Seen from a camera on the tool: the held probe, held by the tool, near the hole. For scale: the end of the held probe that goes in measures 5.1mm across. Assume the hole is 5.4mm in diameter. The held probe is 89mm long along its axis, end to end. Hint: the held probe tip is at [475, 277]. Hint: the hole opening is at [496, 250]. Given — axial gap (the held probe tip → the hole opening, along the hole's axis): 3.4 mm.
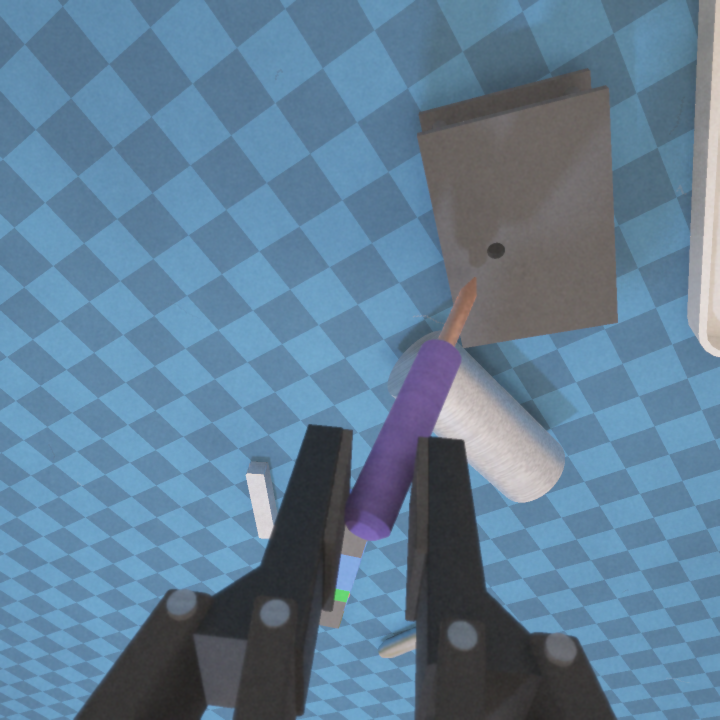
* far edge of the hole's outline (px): [497, 258]
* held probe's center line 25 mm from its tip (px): [450, 332]
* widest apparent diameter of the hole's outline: 18 px
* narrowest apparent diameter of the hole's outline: 16 px
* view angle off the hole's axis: 27 degrees
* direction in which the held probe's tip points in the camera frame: [0.40, -0.70, 0.60]
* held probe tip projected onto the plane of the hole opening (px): [474, 272]
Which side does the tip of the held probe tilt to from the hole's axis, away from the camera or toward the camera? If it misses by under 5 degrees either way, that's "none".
toward
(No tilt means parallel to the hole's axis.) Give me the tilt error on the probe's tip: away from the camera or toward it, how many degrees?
Toward the camera, 8°
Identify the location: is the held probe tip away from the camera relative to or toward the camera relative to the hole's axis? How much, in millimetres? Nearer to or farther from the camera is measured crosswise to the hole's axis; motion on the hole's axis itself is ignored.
away, 6.2 mm
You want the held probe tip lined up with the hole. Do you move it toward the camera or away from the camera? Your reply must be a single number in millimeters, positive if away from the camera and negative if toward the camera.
-6.2
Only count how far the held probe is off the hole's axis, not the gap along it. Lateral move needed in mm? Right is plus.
7.4 mm
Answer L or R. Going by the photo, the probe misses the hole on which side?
L
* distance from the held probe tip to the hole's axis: 9.6 mm
